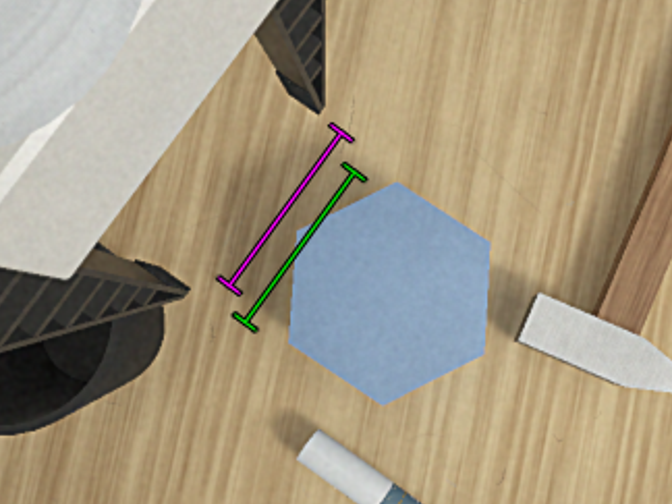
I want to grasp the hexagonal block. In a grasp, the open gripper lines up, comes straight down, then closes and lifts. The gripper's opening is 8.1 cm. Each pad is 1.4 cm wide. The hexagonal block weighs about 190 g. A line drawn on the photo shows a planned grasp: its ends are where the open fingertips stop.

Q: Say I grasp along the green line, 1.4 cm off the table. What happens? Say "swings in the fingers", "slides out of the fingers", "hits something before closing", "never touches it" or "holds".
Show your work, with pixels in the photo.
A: Open fingertips: (245, 322) and (354, 172)
Way in: clear.
The fingers overlap it by 2.6 cm from their tips.
They meet a corner or a slope.
That's too steep for friction to hold.
Answer: slides out of the fingers
